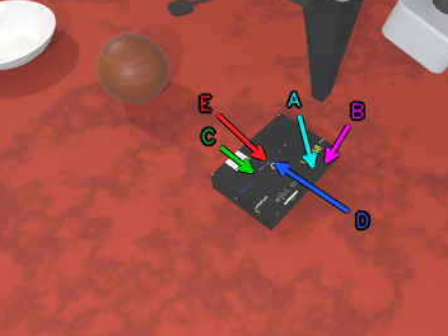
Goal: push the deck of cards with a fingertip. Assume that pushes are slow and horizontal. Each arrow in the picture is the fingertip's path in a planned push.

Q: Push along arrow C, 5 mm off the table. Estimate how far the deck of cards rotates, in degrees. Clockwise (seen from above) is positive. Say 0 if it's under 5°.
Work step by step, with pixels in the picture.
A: The push goes from (221, 148) to (251, 170).
In the picture, it goes mostly right.
The center of mass is at (276, 167).
The push's line passes below the center of mass.
Pushing right, below the center of mass, turns it counterclockwise.
Answer: -10
